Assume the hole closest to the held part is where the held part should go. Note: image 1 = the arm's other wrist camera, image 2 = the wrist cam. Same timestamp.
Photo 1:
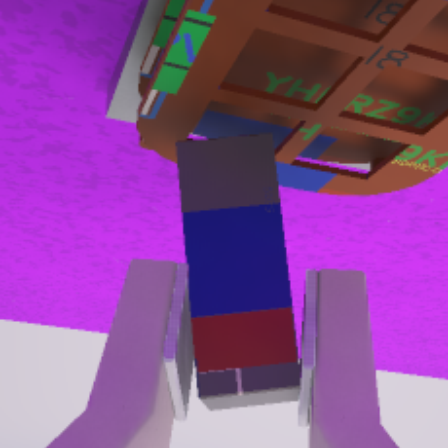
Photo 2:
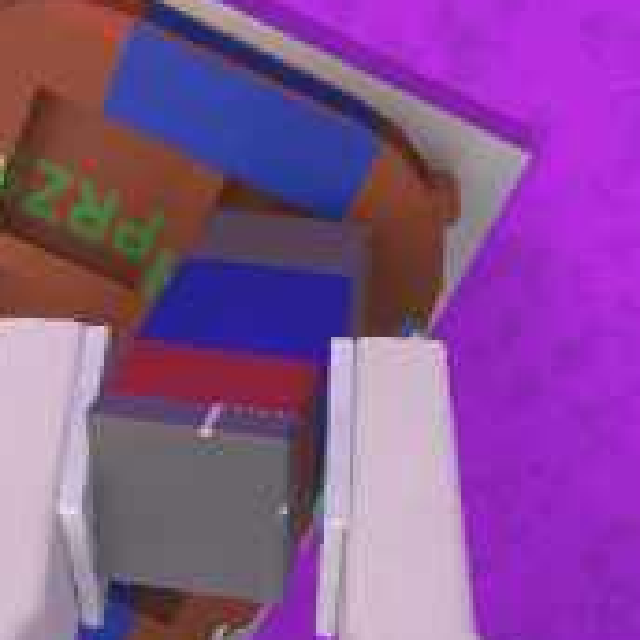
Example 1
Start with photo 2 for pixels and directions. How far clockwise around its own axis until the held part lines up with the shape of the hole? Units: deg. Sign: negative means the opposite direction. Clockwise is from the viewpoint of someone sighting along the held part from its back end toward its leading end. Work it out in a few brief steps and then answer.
Across its leading end, its midline runs from (217, 277) to (367, 296)
Matched to the hole, that would run from (222, 251) to (359, 321)
So it's rolled about 22° counterclockwise
Final answer: 22
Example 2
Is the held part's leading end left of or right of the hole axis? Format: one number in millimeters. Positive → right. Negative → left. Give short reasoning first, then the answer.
Leading end at (291, 286), hole at (269, 273)
Gap along the axis ≈ 4.9 mm
Pushed straight in, it lands at (294, 269)
Its miss has a component of 23.8 px right
Scale that way ≈ 8.43 px/mm
Offset = 23.8 / 8.43 = 2.8 mm
Final answer: 2.8
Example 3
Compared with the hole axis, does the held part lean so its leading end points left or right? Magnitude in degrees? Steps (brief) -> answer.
Leading end at (291, 286)
30 mm back along its center line: (232, 415)
If it were straight, that would be at (269, 416)
The difference has a component of 36.7 px left
At about 10.24 px/mm, that's 36.7 / 10.24 = 3.6 mm
Its back end leans asin(3.6 / 30) = 7° that way, so its leading end points right
Final answer: Right, 7 degrees
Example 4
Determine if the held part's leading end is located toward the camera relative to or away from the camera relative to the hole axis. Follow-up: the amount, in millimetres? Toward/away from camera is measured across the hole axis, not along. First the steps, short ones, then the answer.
Photo 2: leading end at (291, 286), hole at (269, 273)
Photo 1: leading end at (227, 158), hole at (243, 133)
Let g be the gap along the axis, d the offset away from photo 2's camera, and s the offset to the right in photo 2
s ≈ 2.8 mm
In photo 2 it looks 0.9 mm out along the axis: 0.42 g + 0.91 d - 0.02 s = 0.9
In photo 1 it looks 4.8 mm out along the axis: 0.89 g - 0.45 d - 0.03 s = 4.8
Solving: g = 4.9 mm, d = -1.2 mm
Final answer: Toward, 1.2 mm
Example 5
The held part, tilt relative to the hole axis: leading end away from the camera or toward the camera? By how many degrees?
Toward, 1 degree
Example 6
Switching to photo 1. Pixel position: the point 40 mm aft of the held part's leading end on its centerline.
(248, 359)
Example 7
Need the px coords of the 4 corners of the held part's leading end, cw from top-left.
(175, 140), (272, 131), (273, 173), (187, 181)
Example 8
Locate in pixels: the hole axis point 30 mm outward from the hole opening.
(239, 281)
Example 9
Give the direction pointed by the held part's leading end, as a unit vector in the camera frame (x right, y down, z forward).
[-0.12, -0.97, 0.20]
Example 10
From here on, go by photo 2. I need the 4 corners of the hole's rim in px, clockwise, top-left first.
(228, 173), (375, 241), (308, 366), (167, 305)
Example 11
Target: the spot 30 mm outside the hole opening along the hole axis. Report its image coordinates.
(244, 396)
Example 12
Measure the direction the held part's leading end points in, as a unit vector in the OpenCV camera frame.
[0.17, -0.53, 0.83]
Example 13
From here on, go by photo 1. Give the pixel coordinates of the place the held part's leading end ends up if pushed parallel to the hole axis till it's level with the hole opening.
(228, 134)
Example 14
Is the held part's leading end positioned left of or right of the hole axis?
Left
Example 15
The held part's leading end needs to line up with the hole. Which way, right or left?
Right
